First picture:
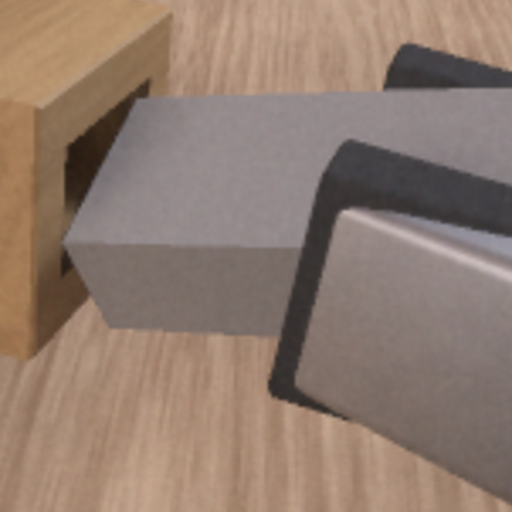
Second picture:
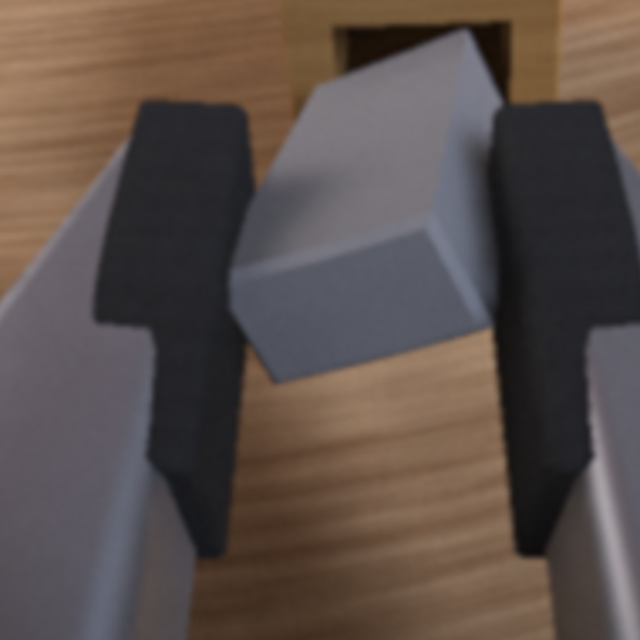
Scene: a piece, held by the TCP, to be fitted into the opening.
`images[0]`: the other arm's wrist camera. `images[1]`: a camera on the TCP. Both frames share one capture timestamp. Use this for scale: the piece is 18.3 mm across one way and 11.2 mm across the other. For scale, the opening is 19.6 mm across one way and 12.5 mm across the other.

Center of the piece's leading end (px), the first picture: [116, 211]
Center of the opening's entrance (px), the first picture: [107, 173]
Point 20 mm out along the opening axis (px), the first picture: [320, 218]
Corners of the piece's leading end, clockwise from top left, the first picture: [130, 110], [164, 184], [101, 315], [61, 241]
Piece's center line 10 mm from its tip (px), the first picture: [215, 212]
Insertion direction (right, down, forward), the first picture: [-0.94, -0.19, 0.28]
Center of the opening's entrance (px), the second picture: [423, 70]
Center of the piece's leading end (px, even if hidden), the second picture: [412, 98]
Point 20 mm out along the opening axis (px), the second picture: [422, 189]
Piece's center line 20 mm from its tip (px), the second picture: [387, 180]
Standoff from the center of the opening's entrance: 1.5 mm
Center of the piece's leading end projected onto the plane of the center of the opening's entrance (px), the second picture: [412, 91]
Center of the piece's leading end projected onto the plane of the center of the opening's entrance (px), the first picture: [100, 207]
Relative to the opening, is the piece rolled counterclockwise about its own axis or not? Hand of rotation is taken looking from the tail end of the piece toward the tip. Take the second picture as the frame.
Yes
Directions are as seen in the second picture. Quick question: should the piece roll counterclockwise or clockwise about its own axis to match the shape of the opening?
Clockwise
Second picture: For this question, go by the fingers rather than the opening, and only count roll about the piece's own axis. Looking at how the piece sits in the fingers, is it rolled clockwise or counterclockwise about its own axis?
Counterclockwise
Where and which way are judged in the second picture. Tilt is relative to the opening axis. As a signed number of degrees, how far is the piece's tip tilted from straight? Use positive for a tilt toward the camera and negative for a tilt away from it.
-14°
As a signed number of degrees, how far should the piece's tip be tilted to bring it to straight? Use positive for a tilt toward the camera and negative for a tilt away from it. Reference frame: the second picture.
+14°
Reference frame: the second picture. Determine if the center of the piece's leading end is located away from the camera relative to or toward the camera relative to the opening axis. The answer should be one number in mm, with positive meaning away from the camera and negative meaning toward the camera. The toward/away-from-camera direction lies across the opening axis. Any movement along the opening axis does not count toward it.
3.0
